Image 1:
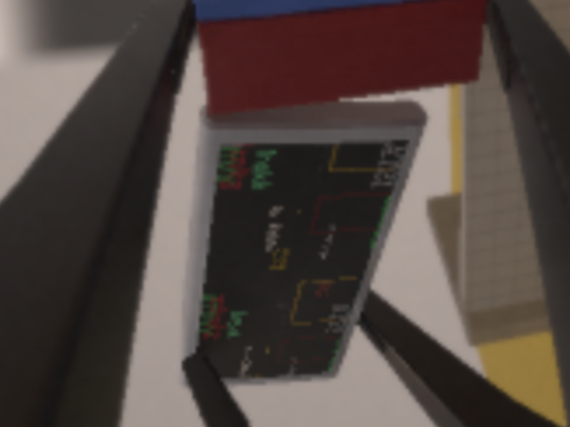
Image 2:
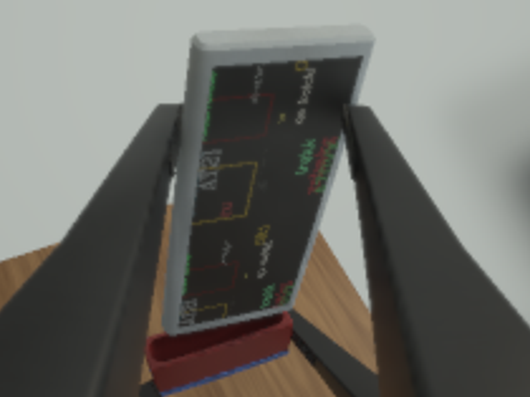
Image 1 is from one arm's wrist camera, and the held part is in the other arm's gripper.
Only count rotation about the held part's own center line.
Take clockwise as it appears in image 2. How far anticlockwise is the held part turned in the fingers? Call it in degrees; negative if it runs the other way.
23
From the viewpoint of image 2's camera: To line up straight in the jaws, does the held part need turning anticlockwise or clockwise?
clockwise
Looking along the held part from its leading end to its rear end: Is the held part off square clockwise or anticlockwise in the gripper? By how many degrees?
clockwise, 23°
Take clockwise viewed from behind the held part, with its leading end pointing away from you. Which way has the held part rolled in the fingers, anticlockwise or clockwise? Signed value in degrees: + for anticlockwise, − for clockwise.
23
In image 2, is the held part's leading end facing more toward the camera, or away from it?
away
